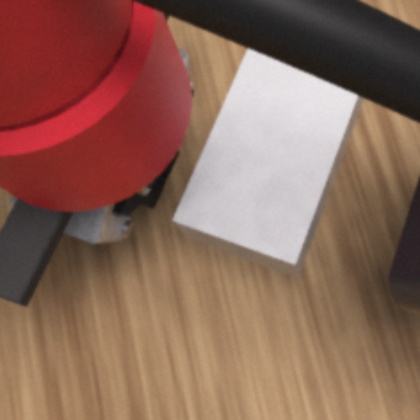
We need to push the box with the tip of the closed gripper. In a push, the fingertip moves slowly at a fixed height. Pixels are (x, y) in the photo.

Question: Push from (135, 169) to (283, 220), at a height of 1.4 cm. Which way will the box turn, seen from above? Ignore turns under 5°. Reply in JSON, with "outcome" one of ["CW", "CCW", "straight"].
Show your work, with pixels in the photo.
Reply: In the photo, it goes mostly right.
The center of mass is at (278, 150).
The push's line passes below the center of mass.
Pushing right, below the center of mass, turns it counterclockwise.
Answer: {"outcome": "CCW"}
